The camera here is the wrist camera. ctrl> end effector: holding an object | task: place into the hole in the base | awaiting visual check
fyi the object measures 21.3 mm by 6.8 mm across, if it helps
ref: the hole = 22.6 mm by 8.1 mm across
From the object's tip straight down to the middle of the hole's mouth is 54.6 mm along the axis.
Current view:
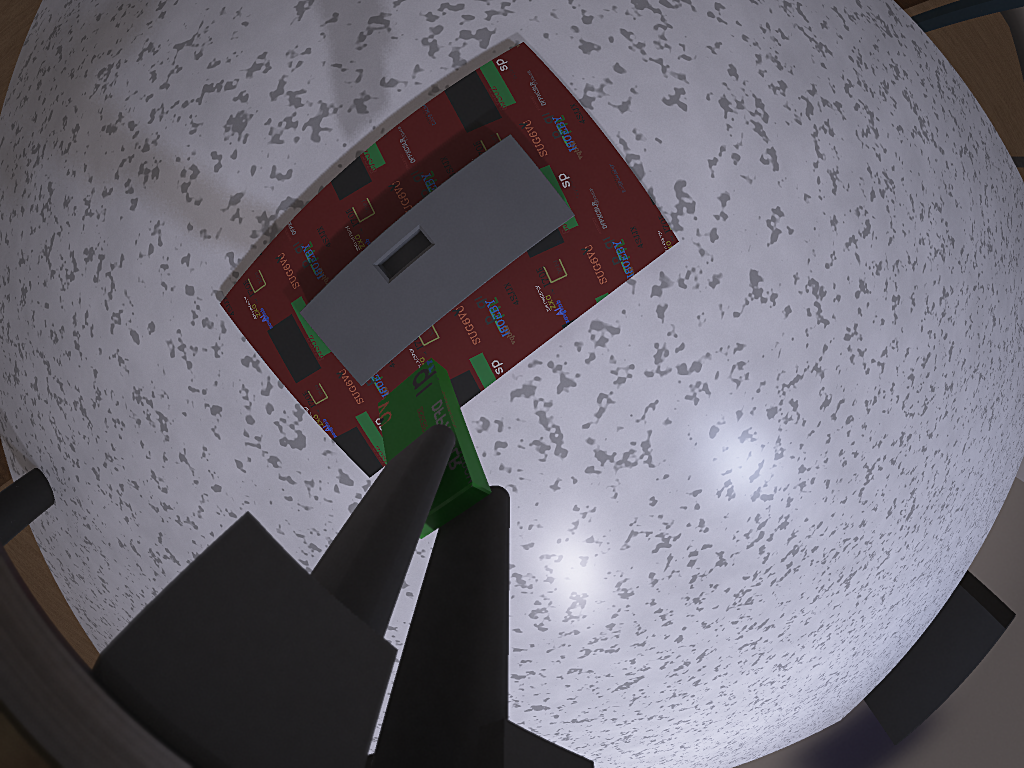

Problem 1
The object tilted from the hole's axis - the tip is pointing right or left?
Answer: Left
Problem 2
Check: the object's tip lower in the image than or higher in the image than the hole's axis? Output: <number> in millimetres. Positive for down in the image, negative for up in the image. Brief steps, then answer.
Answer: Tip at (411, 386), hole at (403, 254)
Gap along the axis ≈ 54.6 mm
Pushed straight in, it lands at (433, 345)
Its miss has a component of 93.3 px down in the image
Scale that way ≈ 2.44 px/mm
Offset = 93.3 / 2.44 = 38.2 mm
Final answer: 38.2
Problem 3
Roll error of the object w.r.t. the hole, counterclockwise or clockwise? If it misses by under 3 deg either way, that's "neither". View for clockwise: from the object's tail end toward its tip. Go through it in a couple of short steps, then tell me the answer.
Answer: Across its tip, its midline runs from (387, 406) to (437, 364)
Matched to the hole, that would run from (386, 406) to (438, 364)
So it's rolled about 1° counterclockwise
Final answer: neither
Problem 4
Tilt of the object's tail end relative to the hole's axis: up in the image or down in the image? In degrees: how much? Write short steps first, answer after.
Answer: Tip at (411, 386)
30 mm back along its center line: (431, 467)
If it were straight, that would be at (388, 428)
The difference has a component of 46.8 px down in the image
At about 3.99 px/mm, that's 46.8 / 3.99 = 11.7 mm
Its tail end leans asin(11.7 / 30) = 23° that way, so its tip points up in the image
Final answer: Down, 23 deg
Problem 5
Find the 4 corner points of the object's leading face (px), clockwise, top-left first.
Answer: (379, 402), (430, 358), (444, 369), (393, 411)
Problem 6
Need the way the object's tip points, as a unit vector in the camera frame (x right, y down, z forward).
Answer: [-0.33, -0.63, 0.70]
